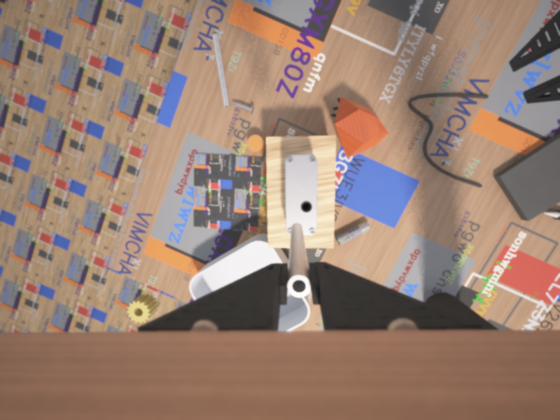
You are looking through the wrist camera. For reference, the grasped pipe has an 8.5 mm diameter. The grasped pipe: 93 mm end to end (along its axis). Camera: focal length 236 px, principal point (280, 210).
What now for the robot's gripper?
Move the grasped pipe 11 mm to the right and 5 mm toward the top of the picture. Then slide it straight in.
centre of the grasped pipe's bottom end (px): (296, 228)
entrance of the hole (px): (306, 207)
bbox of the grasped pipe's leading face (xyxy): [291, 222, 302, 233]
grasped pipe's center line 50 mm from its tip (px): (297, 248)
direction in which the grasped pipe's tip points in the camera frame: [0.06, -0.14, 0.99]
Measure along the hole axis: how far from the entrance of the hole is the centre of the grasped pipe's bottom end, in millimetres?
Unclear when looking along the axis: roughly 66 to 93 mm. A side view would help.
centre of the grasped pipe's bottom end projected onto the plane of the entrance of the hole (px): (296, 211)
